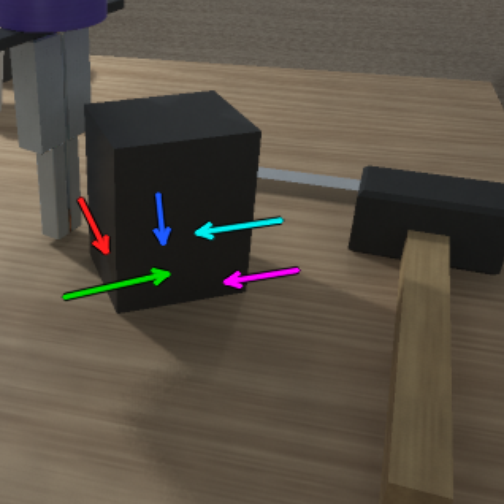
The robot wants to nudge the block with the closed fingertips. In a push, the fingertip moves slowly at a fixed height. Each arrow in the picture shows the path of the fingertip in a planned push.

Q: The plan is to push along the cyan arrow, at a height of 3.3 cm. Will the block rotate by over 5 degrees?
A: Yes.
